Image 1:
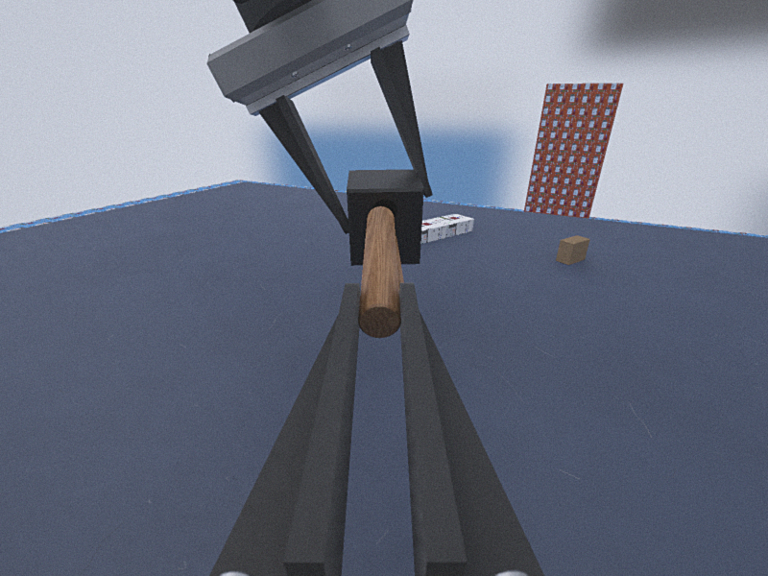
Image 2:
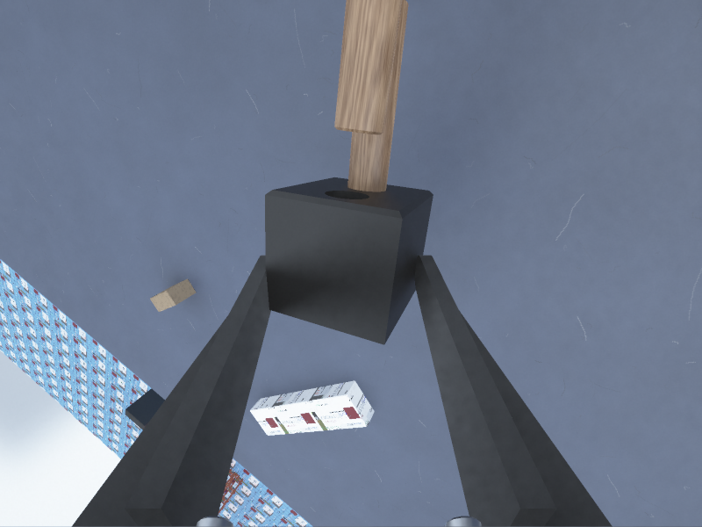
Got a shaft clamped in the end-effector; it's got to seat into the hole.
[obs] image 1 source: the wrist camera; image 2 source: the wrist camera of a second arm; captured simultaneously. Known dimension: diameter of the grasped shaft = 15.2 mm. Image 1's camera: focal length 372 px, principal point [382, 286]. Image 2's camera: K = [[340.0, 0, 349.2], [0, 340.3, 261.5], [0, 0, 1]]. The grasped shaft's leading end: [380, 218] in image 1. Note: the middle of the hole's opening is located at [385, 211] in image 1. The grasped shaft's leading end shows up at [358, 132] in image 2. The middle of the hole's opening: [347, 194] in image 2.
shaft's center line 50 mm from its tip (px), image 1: [380, 259]
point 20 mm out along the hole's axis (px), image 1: [386, 223]
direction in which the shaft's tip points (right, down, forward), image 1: [0.00, -0.53, 0.85]
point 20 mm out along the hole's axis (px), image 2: [352, 132]
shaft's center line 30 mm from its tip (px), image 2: [372, 17]
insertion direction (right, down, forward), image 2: [-0.08, 0.93, 0.36]
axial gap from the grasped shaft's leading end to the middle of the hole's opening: 20.3 mm
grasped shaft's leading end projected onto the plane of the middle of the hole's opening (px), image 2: [352, 197]
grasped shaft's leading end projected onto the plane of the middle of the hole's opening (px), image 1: [379, 206]
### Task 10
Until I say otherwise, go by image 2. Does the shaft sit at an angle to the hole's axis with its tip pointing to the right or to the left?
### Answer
left
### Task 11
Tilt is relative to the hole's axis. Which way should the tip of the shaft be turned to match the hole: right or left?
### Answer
Right
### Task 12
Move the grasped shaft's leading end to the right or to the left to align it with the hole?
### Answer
left
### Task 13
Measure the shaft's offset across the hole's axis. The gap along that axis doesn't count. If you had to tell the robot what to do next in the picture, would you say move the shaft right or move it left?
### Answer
I'd say move it left.
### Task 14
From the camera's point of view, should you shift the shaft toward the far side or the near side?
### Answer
The far side
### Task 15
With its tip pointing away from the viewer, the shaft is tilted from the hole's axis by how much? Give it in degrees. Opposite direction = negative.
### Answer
1
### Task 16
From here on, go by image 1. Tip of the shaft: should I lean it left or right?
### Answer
Left.
